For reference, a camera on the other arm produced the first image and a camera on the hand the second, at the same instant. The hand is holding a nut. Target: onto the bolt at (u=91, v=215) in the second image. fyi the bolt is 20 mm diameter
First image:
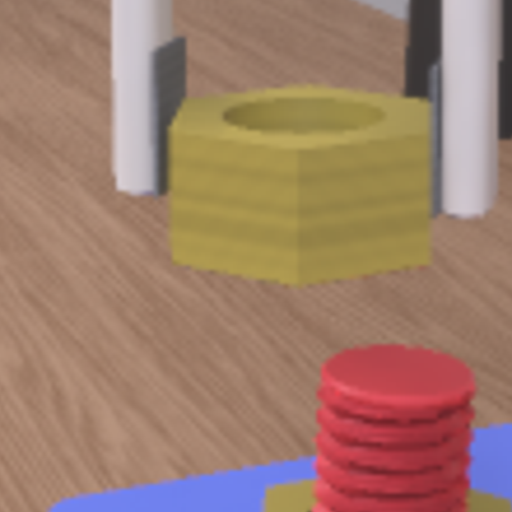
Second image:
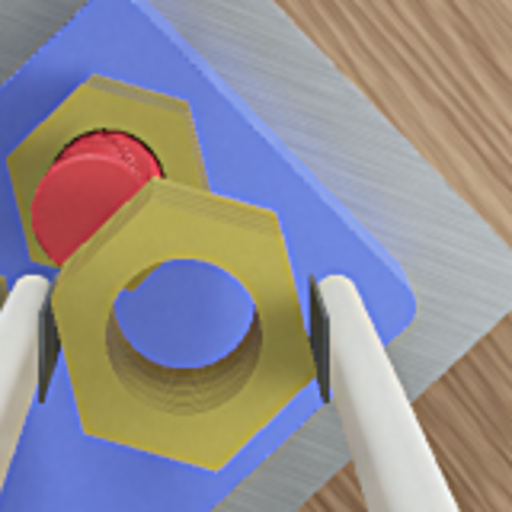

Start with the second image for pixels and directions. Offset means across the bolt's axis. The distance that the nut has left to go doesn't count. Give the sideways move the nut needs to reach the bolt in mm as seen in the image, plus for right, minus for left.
-18 mm

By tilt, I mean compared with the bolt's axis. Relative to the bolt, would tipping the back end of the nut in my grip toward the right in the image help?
No

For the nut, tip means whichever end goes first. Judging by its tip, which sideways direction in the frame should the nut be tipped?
Right

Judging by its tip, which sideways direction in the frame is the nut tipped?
Left

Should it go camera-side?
Yes.

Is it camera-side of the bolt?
No.
